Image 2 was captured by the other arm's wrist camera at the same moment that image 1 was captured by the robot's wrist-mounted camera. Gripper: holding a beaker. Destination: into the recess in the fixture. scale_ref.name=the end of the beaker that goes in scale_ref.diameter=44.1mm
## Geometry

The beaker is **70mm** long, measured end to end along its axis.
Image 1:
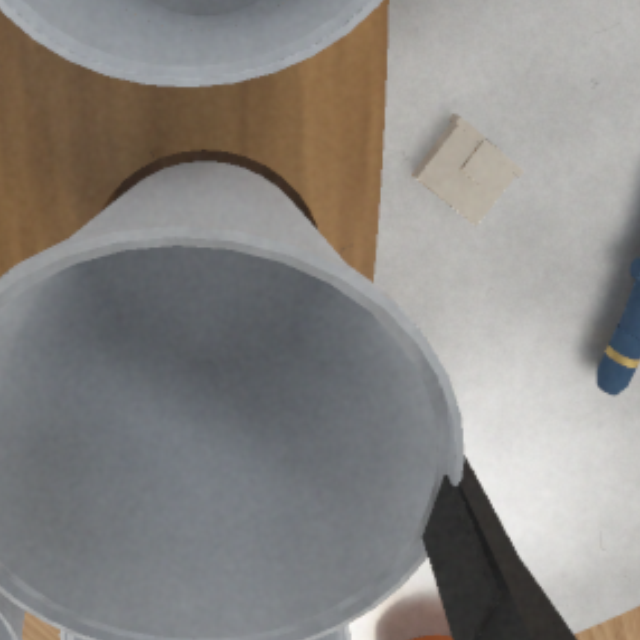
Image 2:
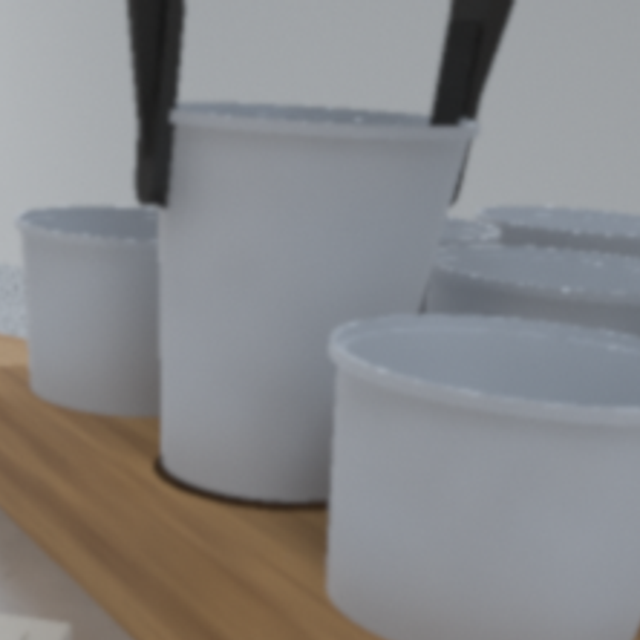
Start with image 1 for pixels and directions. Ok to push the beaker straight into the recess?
Yes. It's lined up and straight, so slide it straight in.
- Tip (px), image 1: (205, 268)
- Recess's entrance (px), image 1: (205, 265)
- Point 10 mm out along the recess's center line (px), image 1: (204, 284)
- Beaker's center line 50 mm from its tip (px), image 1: (193, 403)
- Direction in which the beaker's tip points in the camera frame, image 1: [0.03, -0.43, 0.90]
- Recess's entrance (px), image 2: (263, 474)
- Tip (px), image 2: (264, 466)
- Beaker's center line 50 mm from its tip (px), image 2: (297, 222)
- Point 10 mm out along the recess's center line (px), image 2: (269, 428)
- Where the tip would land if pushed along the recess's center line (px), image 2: (263, 474)
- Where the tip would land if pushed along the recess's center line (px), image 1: (205, 265)
